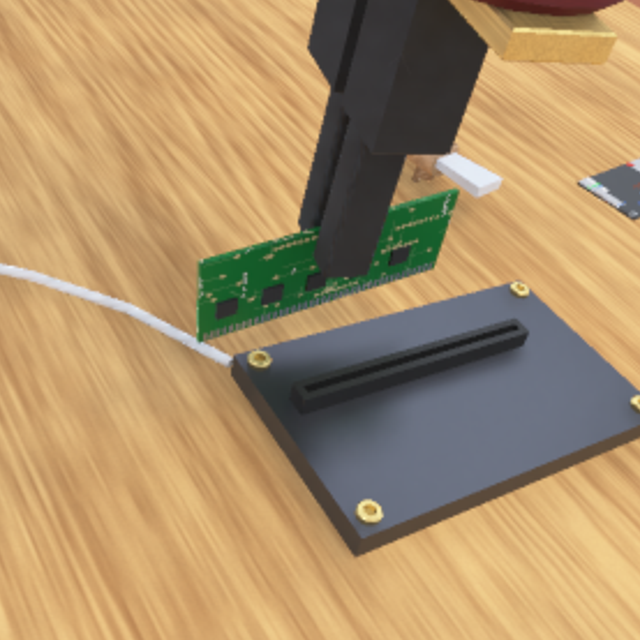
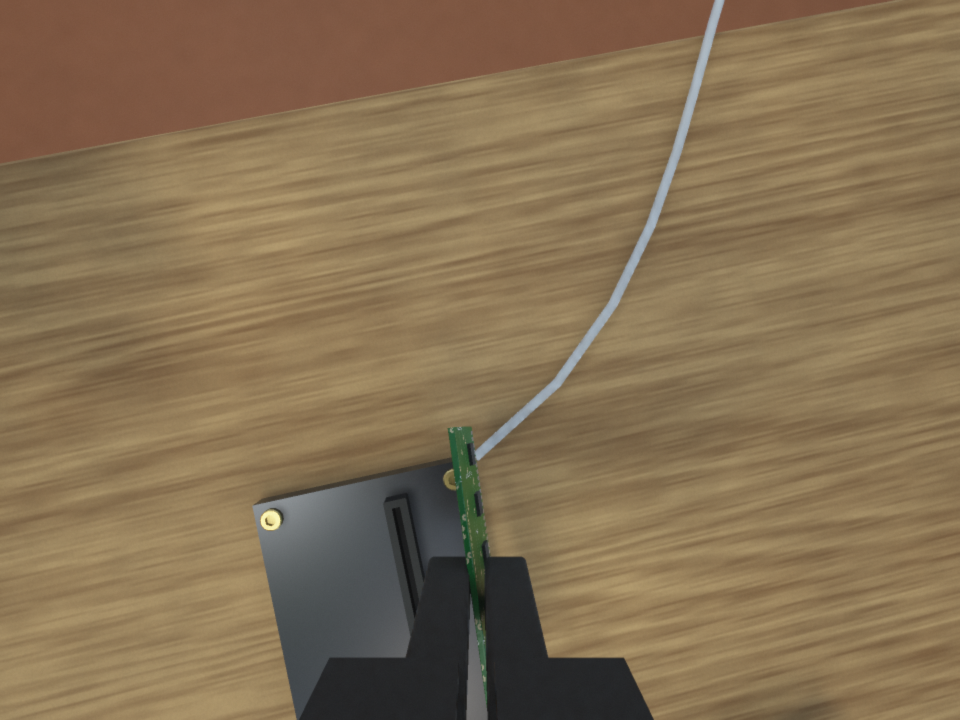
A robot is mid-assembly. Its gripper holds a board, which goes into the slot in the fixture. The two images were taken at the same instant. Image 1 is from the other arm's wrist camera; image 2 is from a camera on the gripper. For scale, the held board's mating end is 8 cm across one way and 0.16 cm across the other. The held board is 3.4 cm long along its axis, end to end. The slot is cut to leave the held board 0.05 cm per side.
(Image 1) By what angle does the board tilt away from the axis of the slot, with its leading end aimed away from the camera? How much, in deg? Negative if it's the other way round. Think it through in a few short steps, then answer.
If it were straight, the board would be seen about 52° from end-on
It's seen about 40° from end-on
Its tail end leans 52 - 40 = 12° toward the camera, so its leading end points away from the camera
So: 12
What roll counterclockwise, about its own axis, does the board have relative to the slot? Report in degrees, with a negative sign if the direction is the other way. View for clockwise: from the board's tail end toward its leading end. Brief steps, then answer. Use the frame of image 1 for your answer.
Across its leading end, its midline runs from (203, 339) to (427, 268)
Matched to the slot, that would run from (205, 344) to (424, 264)
So it's rolled about 3° clockwise
So: -3
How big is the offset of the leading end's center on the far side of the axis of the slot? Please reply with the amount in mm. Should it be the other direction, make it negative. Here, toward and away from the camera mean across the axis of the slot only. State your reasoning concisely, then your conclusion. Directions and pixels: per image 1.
Image 1: leading end at (321, 302), slot at (419, 355)
Image 2: leading end at (488, 557), slot at (421, 633)
Let g be the gap along the axis, d the offset away from image 1's camera, and s the offset to the right in image 1
s ≈ -33.0 mm
In image 1 it looks 5.4 mm out along the axis: 0.77 g + 0.64 d + 0.05 s = 5.4
In image 2 it looks 17.9 mm across the axis (right is positive): 0.89 d - 0.45 s = 17.9
Solving: g = 6.3 mm, d = 3.4 mm
So: 3.4
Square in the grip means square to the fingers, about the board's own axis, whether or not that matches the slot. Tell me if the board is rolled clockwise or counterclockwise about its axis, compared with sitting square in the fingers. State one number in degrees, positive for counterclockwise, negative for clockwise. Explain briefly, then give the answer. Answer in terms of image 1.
Across its leading end, its midline runs from (203, 339) to (427, 268)
Square in the fingers, that would run from (197, 324) to (435, 282)
So it's rolled about 9° counterclockwise
So: 9
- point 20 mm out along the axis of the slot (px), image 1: (437, 305)
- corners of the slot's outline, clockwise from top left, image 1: (305, 385), (512, 324), (518, 329), (310, 391)
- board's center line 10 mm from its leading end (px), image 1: (325, 281)
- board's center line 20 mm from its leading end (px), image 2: (481, 577)
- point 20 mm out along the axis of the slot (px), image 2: (417, 673)
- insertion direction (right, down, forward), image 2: [-0.06, 0.01, 1.00]
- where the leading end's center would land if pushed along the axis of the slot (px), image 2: (486, 549)
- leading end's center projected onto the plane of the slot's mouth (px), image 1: (317, 318)
